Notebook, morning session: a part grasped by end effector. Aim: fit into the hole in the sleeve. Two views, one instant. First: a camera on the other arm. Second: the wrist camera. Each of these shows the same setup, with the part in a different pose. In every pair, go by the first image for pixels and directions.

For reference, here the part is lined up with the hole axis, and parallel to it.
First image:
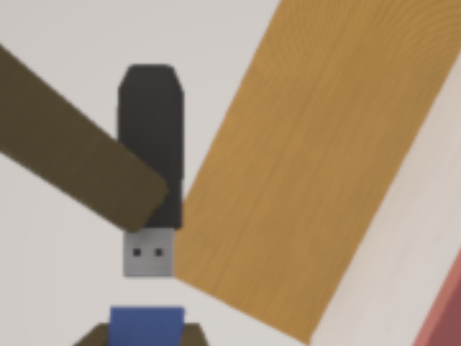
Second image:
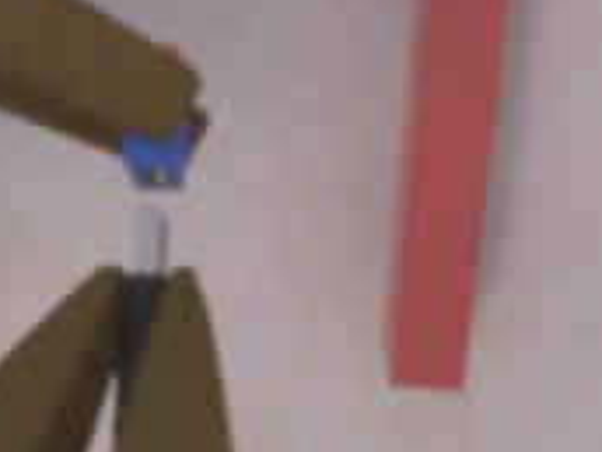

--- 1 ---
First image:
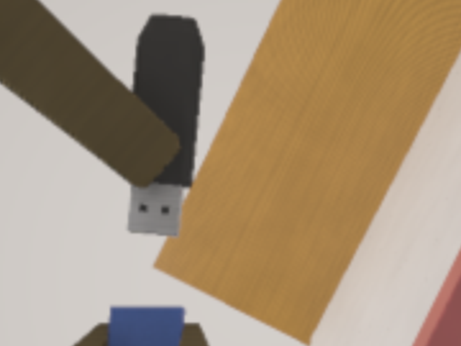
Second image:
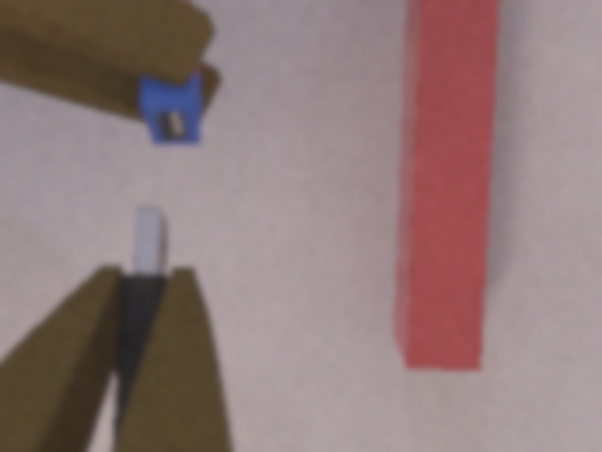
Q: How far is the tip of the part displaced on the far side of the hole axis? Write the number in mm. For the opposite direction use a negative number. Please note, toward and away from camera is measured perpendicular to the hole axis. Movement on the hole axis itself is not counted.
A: -4

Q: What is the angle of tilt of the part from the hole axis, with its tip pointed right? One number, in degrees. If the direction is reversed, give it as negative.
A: -5

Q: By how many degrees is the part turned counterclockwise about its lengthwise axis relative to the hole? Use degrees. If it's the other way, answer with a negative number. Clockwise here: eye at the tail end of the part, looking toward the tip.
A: 0

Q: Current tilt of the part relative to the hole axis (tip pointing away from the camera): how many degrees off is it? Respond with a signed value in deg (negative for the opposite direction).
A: 4

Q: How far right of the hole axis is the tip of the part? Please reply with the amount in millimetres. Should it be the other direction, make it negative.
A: 1

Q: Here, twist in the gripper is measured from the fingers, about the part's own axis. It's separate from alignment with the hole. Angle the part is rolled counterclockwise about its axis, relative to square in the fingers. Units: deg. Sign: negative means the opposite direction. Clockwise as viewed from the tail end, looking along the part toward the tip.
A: 0

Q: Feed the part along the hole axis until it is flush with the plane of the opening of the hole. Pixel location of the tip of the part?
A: (152, 306)

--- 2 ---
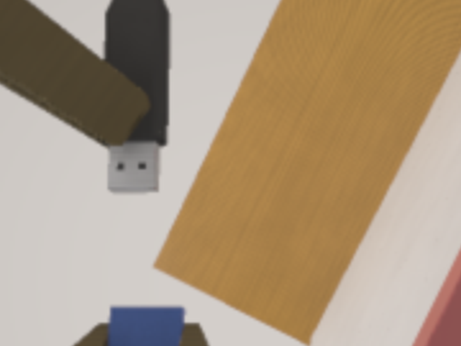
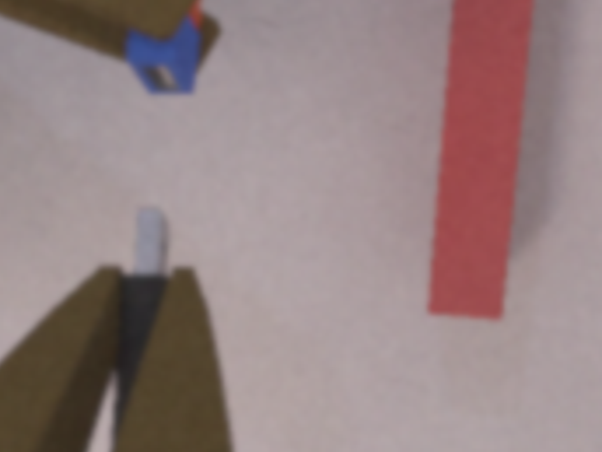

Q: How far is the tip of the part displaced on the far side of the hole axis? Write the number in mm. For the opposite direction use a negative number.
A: 3

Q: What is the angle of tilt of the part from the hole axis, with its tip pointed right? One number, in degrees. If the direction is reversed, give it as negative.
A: -1

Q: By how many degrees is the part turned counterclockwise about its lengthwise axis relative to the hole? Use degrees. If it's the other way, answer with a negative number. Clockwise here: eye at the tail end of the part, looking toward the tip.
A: -7

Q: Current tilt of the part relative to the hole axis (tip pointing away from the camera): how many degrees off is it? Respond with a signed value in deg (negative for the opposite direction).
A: -1

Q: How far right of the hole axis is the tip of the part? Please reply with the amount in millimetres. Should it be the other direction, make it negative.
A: -4

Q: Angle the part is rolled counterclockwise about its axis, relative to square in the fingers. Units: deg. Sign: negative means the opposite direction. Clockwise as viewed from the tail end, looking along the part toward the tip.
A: 0

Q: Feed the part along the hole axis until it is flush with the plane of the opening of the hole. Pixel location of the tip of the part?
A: (131, 307)

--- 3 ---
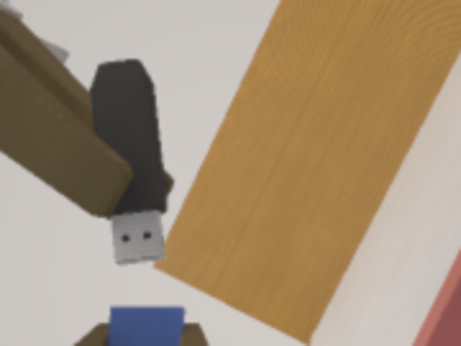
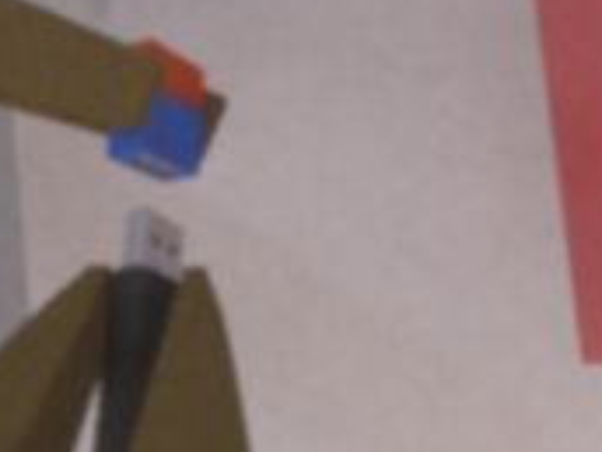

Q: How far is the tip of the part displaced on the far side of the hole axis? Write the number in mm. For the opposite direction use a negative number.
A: 4

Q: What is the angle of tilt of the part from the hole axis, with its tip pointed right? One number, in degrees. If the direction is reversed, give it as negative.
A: 7

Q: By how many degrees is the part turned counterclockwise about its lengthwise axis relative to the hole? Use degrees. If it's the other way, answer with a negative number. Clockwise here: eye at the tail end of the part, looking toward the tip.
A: -2

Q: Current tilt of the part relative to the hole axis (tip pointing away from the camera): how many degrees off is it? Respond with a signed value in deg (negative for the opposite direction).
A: -5

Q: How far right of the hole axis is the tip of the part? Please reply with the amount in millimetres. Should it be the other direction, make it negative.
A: -2

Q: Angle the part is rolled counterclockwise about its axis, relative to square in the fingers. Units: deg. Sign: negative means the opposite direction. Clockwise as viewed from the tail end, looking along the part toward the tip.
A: 30

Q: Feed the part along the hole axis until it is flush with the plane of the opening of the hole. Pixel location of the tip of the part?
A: (139, 308)

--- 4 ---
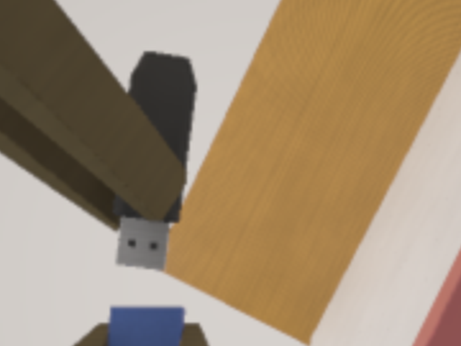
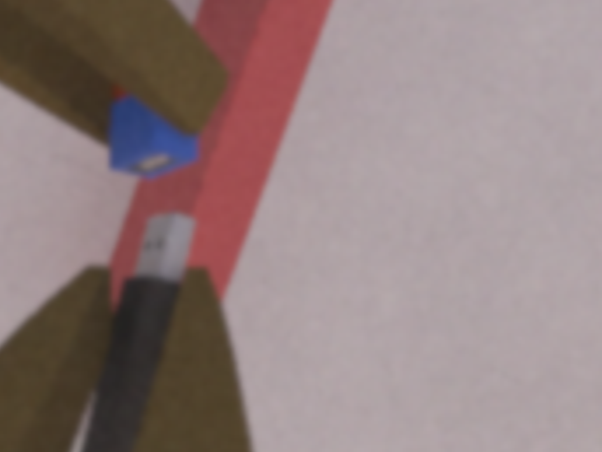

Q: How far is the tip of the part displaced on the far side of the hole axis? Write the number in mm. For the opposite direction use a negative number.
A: 4

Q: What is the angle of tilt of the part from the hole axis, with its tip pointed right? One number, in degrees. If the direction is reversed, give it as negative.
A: -6

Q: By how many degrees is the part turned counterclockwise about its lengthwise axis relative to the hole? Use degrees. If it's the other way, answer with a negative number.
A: 6

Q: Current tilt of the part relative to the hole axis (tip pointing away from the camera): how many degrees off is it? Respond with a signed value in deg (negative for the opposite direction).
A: 9

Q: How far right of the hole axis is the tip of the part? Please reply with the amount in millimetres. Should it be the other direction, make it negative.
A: -2

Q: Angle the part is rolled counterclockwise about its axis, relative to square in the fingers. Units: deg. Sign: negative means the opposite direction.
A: -31

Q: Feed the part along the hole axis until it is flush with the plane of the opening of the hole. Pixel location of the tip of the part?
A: (139, 308)

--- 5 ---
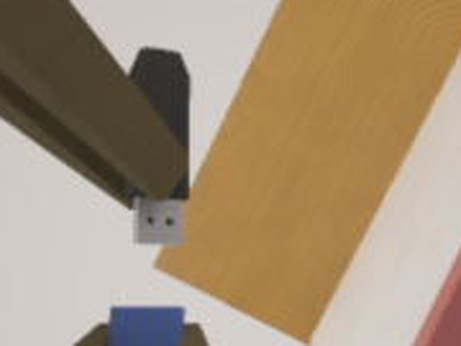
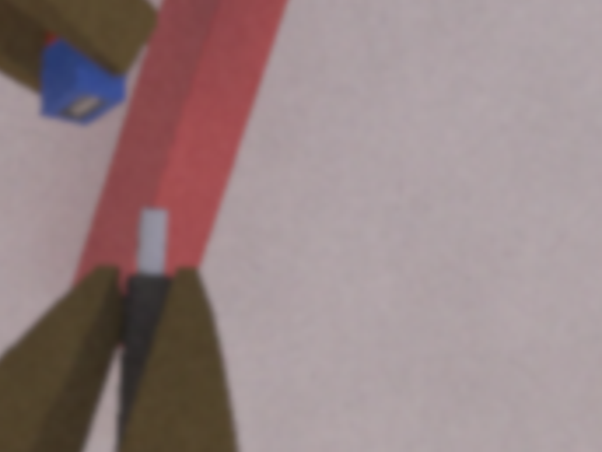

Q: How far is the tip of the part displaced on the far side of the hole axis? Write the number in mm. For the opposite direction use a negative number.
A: 15

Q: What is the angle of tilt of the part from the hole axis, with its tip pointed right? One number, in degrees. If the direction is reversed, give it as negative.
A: 0

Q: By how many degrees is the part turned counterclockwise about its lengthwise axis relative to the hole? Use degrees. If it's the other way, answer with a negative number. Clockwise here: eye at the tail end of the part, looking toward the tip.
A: 24

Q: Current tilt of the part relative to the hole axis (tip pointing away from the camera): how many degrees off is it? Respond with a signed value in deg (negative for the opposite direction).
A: 0

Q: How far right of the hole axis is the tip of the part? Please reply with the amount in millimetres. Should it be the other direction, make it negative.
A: 2

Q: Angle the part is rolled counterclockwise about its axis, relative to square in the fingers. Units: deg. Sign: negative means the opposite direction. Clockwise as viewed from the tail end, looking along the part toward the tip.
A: -11

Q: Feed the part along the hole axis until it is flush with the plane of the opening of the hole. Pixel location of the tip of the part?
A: (156, 310)
